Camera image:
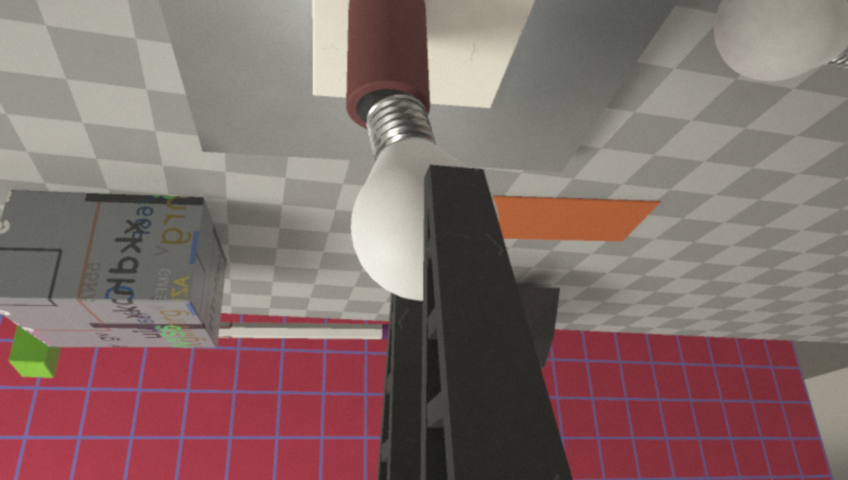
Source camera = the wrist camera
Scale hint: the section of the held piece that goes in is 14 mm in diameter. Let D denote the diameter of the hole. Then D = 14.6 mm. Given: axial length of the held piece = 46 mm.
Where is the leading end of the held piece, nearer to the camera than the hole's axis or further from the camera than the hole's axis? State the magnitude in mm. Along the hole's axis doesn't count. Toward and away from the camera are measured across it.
0.2 mm further
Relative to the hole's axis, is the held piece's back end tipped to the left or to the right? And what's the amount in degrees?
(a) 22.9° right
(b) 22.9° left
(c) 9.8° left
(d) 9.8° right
d
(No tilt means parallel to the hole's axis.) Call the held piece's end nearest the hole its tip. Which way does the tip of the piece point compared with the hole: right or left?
Left
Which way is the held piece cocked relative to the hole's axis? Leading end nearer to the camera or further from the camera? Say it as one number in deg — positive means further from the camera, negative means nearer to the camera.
9.3
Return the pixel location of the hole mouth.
(388, 109)
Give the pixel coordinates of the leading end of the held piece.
(396, 115)
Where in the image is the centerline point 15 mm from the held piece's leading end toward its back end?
(409, 165)
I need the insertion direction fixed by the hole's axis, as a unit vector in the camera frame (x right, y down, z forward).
[-0.03, -0.90, 0.43]
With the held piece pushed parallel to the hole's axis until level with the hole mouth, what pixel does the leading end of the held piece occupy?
(395, 110)
